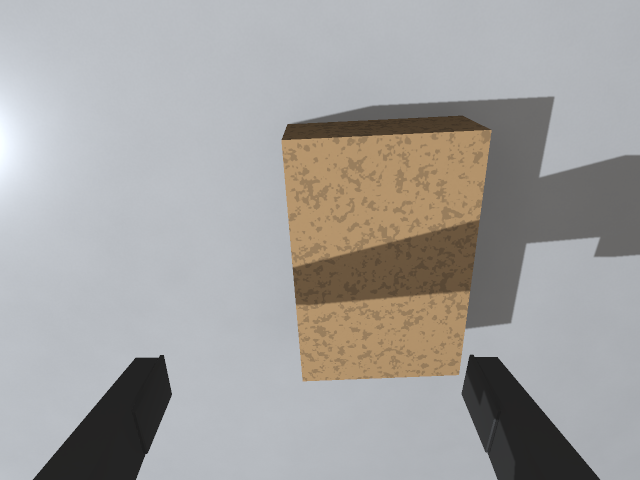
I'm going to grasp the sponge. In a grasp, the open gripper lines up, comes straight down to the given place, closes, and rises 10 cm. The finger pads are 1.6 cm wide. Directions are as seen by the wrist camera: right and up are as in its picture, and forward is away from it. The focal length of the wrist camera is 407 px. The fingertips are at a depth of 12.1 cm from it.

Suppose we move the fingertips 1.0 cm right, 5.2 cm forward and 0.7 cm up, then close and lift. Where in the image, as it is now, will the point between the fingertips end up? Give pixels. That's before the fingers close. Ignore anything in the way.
(341, 318)

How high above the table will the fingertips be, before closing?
1.4 cm

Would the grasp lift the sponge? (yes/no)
no

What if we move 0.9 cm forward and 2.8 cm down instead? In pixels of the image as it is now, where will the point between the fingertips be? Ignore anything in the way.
(317, 453)

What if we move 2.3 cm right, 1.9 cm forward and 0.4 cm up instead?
(384, 345)

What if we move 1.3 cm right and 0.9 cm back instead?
(365, 385)

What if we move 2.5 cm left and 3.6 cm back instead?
(197, 432)

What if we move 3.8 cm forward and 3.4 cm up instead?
(317, 254)

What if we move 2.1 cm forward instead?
(317, 355)
